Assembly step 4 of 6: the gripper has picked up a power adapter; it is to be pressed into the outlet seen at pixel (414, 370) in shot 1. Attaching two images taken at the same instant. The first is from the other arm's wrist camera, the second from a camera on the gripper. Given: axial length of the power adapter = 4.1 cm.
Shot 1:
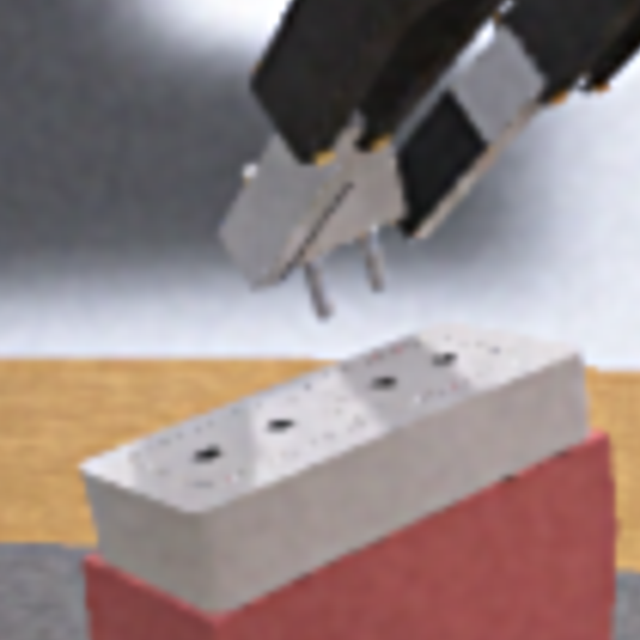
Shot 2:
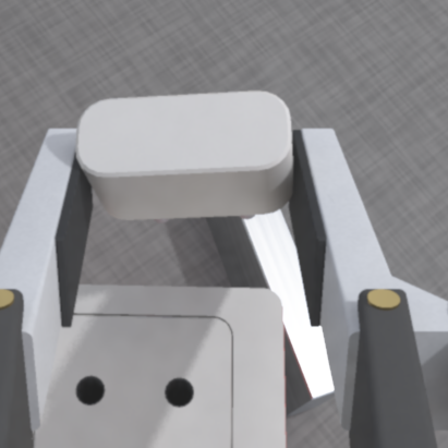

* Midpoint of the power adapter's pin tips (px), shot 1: (353, 302)
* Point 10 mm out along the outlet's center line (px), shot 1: (408, 329)
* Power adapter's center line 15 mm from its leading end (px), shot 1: (340, 247)
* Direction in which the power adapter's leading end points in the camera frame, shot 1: [0.18, 0.83, 0.53]
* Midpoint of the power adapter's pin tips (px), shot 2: (204, 212)
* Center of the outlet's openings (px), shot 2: (134, 391)
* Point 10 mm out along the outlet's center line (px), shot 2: (132, 381)
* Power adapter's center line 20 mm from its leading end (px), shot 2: (194, 177)
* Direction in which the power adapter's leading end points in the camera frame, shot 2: [0.11, 0.41, 0.90]
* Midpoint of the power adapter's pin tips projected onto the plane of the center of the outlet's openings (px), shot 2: (204, 225)
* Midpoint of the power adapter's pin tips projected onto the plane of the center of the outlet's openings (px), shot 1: (357, 332)

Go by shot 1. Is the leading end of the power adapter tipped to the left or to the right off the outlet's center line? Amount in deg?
Right, 5°

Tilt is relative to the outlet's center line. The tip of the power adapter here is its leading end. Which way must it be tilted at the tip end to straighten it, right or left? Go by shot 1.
left

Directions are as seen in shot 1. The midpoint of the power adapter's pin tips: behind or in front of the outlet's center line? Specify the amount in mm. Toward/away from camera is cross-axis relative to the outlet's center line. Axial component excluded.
Behind, 38.7 mm

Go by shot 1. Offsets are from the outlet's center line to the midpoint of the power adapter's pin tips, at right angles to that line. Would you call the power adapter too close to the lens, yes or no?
No

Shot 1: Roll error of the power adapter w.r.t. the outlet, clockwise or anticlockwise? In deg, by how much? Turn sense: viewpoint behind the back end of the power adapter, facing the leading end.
Anticlockwise, 1°

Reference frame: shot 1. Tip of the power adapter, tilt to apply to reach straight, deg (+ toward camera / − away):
4°

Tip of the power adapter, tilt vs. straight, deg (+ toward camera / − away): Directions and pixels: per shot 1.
-4°

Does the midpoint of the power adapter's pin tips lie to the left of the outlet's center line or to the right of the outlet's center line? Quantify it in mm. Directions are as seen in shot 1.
Left, 12.2 mm

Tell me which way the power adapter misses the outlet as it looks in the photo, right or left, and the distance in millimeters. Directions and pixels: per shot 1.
Left, 12.2 millimeters

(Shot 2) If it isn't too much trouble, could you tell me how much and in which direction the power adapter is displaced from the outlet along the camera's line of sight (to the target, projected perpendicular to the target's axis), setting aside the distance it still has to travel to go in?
36.4 mm away from the camera

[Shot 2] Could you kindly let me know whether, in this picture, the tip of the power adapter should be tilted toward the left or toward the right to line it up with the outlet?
The tip should be tilted toward the left.

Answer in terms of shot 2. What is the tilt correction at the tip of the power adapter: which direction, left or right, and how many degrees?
Left, 7°
